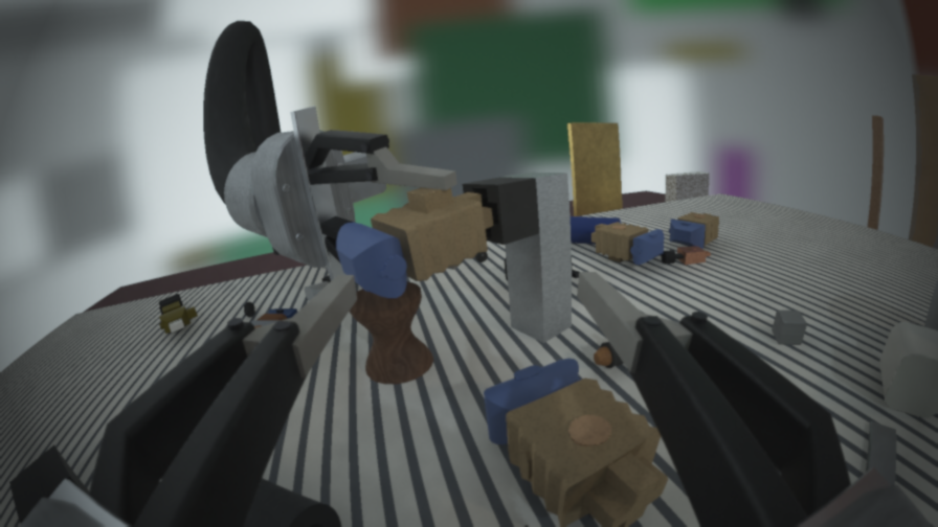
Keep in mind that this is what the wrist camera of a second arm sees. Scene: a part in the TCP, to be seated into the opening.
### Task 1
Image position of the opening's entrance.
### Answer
(481, 212)
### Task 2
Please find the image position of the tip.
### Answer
(478, 213)
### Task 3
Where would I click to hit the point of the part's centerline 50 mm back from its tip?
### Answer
(395, 246)
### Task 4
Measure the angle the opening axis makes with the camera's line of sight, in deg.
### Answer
53.9°
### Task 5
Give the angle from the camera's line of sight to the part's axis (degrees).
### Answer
53.4°
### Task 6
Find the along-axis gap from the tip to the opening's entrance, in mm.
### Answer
1.4 mm
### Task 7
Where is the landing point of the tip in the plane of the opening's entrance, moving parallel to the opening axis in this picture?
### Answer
(480, 213)
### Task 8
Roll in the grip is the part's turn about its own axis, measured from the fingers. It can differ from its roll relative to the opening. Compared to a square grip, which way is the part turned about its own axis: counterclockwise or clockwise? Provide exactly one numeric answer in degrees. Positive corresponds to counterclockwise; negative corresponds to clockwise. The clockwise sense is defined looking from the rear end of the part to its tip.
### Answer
+6.5
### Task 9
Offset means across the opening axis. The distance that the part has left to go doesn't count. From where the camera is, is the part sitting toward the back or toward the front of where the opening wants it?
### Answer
back
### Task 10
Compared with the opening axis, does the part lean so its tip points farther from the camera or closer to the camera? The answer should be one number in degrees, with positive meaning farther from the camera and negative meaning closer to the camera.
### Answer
+1.4
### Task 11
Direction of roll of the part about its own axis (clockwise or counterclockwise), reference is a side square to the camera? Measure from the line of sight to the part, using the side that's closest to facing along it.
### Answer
Clockwise
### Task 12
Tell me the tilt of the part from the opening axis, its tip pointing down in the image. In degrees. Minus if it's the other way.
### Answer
-6.1
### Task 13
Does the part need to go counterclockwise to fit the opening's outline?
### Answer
Yes
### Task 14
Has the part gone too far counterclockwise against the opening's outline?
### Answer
No
